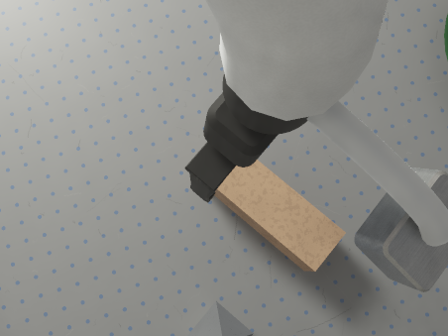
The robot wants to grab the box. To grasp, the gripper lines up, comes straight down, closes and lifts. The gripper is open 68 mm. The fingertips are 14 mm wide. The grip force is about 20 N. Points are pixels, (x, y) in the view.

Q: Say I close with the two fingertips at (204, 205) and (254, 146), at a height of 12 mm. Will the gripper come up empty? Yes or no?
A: No
